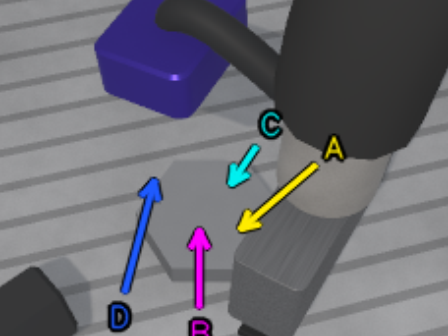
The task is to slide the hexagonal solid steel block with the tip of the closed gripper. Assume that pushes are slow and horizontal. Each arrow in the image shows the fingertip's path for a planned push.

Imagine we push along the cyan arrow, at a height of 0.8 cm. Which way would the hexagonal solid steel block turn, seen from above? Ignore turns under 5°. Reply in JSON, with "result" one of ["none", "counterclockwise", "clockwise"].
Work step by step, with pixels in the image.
The push goes from [255, 147] to [231, 183].
In the image, it goes mostly down.
The center of mass is at [209, 220].
The push's line passes through the center of mass.
Pushing down, through the center of mass, slides it with almost no turn.
Answer: {"result": "none"}
